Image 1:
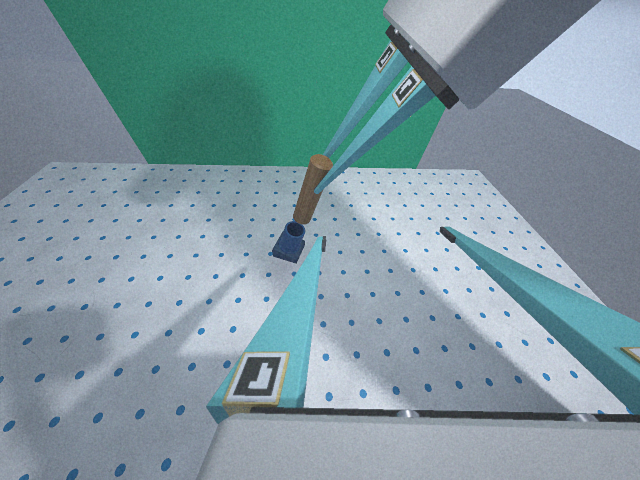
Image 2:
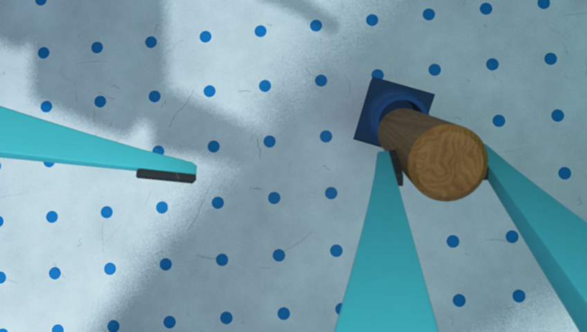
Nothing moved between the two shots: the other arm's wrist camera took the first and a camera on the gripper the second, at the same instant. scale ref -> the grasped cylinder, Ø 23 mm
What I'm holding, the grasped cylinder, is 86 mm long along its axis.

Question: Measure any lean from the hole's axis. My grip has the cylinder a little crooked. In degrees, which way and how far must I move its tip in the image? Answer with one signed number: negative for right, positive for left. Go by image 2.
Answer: -3°

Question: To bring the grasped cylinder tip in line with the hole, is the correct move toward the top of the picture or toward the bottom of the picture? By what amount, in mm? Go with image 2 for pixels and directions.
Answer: Up, 2.1 mm

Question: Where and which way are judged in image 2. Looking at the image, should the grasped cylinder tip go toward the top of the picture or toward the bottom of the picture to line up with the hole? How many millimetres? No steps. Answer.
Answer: Up, 2.1 mm
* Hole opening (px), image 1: (295, 229)
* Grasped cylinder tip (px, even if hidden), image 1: (301, 218)
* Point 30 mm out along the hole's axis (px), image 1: (300, 215)
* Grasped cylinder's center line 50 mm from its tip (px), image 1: (312, 188)
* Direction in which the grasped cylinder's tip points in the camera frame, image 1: [-0.30, 0.57, 0.76]
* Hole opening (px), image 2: (401, 122)
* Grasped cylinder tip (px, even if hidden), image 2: (401, 132)
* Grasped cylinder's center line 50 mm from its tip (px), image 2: (424, 147)
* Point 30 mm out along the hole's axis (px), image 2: (408, 128)
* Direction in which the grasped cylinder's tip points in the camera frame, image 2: [0.07, -0.18, 0.98]
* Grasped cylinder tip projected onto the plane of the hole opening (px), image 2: (395, 126)
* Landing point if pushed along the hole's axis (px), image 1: (296, 231)
